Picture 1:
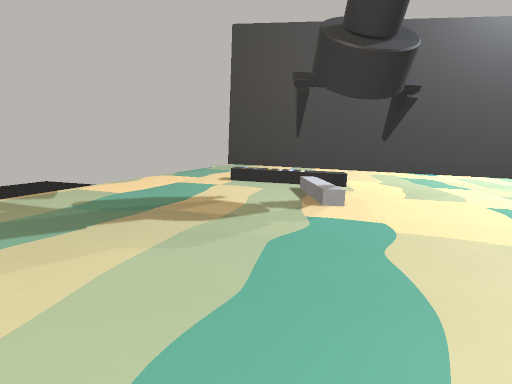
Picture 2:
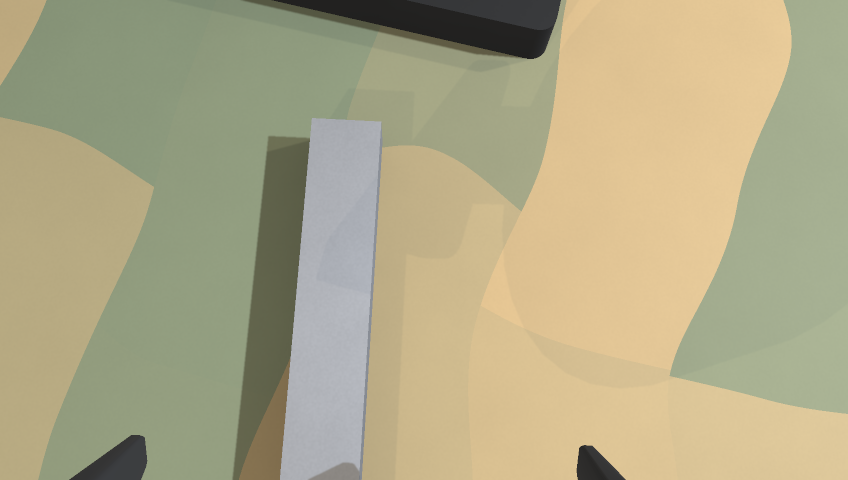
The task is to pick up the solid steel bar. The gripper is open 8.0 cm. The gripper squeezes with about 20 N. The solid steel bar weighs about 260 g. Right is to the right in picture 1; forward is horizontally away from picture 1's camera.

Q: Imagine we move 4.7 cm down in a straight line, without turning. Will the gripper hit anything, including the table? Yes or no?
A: No
